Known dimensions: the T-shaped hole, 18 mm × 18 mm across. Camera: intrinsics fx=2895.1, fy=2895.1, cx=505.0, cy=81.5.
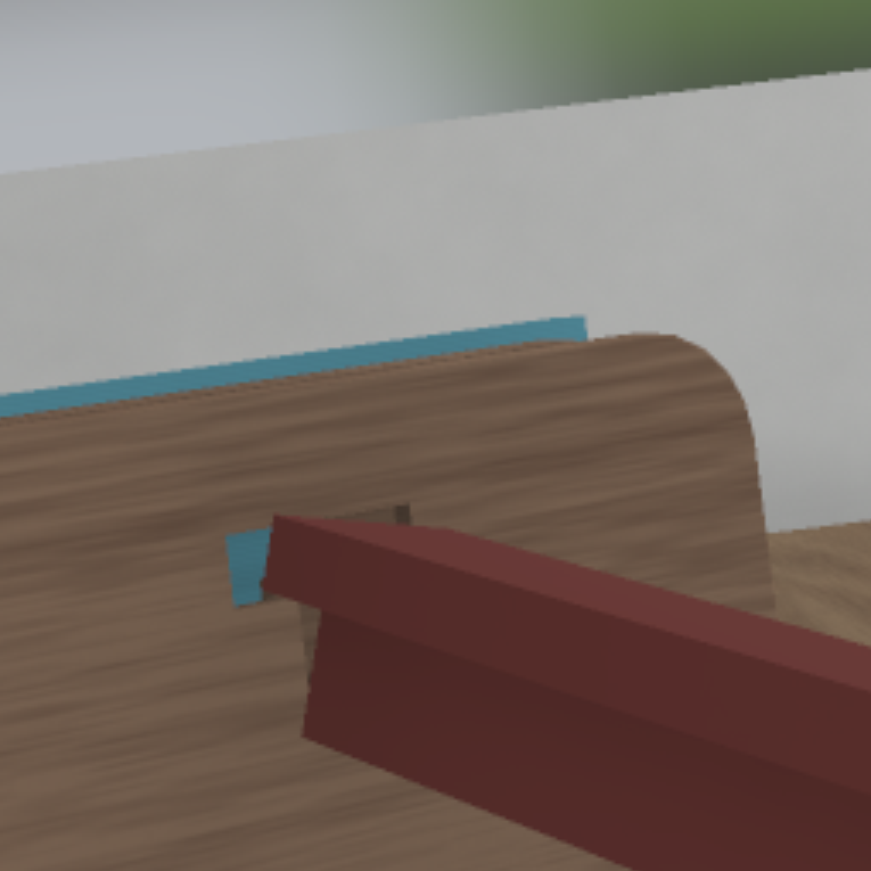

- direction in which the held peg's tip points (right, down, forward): [-0.61, -0.05, 0.79]
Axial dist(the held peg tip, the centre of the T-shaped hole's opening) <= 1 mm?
no
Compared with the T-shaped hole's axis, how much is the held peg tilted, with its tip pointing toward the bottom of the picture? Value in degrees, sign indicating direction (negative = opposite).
-8
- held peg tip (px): (337, 626)
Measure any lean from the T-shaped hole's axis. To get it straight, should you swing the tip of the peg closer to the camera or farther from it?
farther
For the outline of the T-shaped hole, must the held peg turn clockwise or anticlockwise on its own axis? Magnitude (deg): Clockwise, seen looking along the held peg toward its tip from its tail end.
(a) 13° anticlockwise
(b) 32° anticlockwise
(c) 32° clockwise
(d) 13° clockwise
a
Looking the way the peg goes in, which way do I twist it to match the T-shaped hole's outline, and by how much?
Counterclockwise, 13°
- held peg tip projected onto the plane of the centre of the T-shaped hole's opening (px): (275, 620)
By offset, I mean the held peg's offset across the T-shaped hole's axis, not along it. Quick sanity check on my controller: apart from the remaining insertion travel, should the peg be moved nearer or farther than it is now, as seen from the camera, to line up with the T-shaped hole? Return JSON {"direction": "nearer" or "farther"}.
{"direction": "farther"}
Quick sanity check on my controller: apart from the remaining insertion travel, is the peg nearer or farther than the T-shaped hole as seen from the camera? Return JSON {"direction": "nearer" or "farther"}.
{"direction": "nearer"}
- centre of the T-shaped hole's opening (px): (331, 623)
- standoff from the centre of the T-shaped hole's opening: 11.5 mm
